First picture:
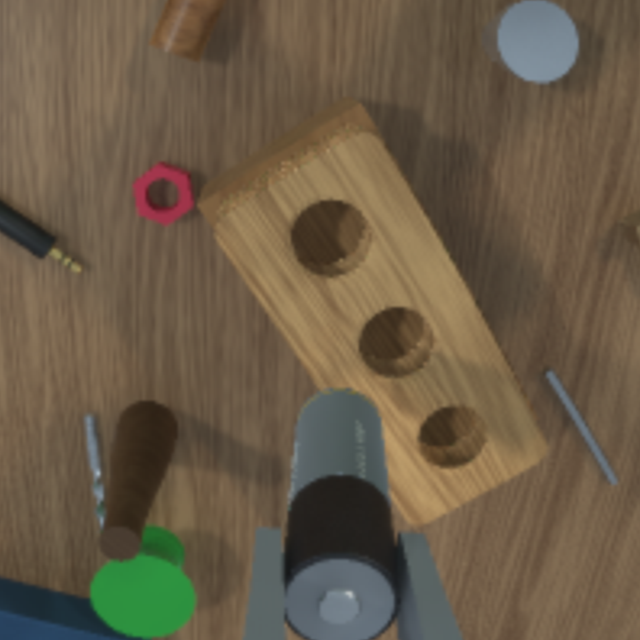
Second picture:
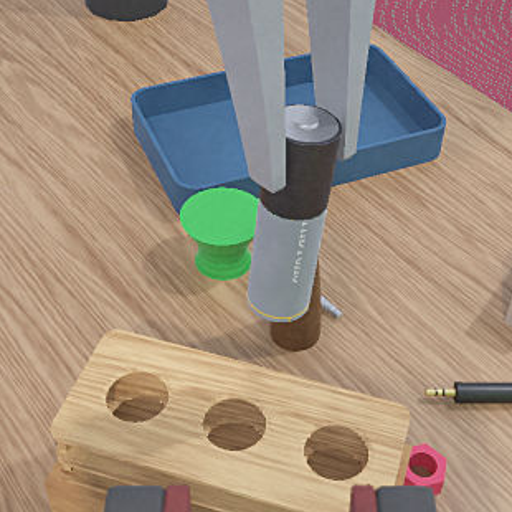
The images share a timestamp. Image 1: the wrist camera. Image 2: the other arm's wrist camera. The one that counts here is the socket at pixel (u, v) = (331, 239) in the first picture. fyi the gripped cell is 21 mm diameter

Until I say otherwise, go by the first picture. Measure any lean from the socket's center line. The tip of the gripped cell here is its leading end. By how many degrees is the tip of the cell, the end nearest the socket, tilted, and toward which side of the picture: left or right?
5° to the right
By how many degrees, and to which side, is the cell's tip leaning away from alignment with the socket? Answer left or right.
5 degrees, right
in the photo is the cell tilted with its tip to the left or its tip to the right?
right
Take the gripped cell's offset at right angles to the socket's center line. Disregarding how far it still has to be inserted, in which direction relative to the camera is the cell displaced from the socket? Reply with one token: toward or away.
away
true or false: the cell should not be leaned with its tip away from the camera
true
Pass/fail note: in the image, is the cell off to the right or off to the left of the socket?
Off to the left
